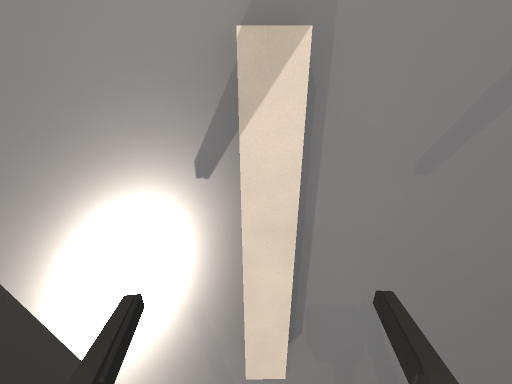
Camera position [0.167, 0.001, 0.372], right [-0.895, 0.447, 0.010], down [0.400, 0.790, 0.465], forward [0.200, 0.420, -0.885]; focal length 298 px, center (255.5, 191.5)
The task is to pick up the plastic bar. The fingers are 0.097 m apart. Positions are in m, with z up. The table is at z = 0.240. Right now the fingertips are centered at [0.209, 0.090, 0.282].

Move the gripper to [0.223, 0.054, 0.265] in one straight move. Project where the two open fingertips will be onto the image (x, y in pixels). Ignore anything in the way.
[78, 227] and [303, 224]

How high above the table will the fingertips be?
0.025 m

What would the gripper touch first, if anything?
Nothing

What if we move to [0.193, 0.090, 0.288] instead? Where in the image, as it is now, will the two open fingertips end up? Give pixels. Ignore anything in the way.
[170, 300] and [417, 296]
